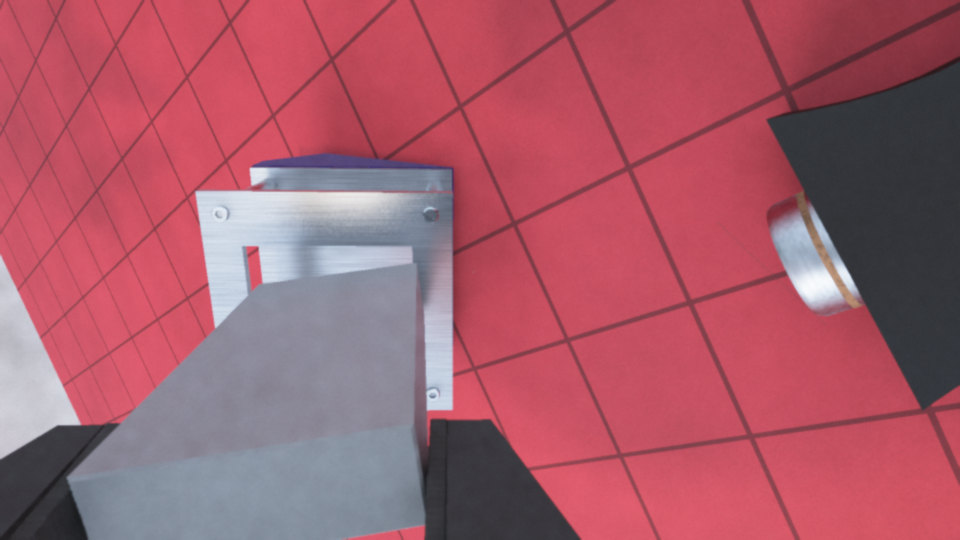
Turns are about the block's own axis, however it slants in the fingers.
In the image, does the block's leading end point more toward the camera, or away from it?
Away
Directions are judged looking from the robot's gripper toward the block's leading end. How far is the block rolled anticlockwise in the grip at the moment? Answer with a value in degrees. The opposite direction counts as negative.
7.3
